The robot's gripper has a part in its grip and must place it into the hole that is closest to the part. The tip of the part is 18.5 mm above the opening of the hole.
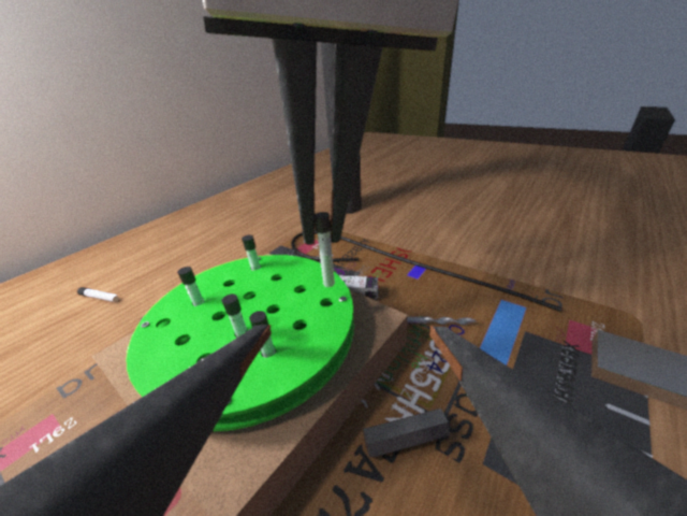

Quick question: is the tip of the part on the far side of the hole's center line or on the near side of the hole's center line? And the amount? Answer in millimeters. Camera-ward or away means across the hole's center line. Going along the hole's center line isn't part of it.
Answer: Far side, 0.3 mm

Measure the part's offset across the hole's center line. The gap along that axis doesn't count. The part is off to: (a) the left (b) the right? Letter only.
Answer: b

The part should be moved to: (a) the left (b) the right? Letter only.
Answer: a

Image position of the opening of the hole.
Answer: (326, 302)

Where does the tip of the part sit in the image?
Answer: (329, 284)

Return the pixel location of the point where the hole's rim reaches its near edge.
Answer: (327, 307)

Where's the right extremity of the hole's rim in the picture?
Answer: (333, 301)

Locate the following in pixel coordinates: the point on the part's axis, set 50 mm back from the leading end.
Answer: (323, 229)

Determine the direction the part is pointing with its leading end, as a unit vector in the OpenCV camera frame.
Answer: [0.06, 0.81, 0.58]

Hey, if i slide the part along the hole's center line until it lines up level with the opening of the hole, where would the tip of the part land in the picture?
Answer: (331, 301)
